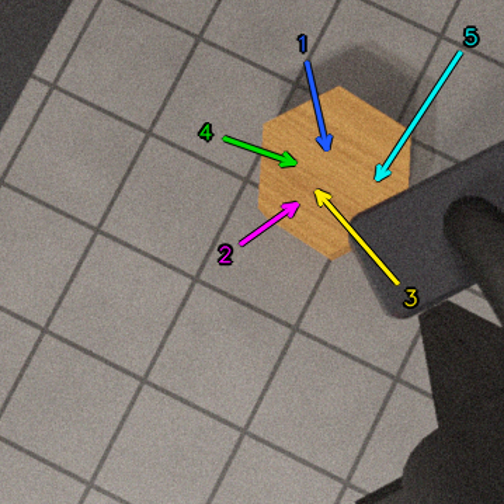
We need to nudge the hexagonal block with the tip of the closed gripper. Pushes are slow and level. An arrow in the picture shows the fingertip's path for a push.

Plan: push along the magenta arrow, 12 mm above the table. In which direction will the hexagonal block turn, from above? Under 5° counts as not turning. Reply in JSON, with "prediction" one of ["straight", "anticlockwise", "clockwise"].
{"prediction": "straight"}

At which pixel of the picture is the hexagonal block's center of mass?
[335, 176]

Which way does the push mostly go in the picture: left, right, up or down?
right

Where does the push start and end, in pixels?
From [241, 243] to [296, 204]
